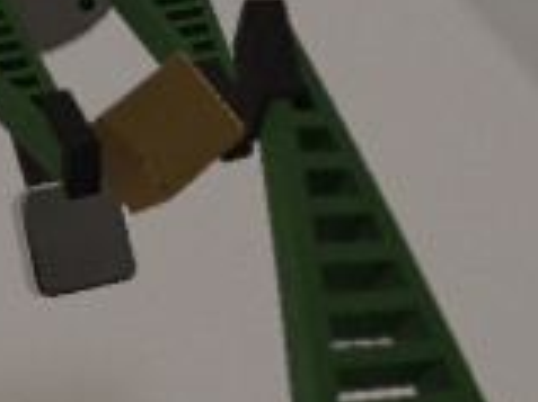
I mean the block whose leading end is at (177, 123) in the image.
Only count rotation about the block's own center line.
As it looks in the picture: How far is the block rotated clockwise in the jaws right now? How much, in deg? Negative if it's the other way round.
-25

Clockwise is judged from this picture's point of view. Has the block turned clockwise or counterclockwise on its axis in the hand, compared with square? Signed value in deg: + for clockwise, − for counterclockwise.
-25

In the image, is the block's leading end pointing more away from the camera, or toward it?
toward

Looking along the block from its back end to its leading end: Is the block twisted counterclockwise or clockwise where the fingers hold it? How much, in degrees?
25 deg clockwise
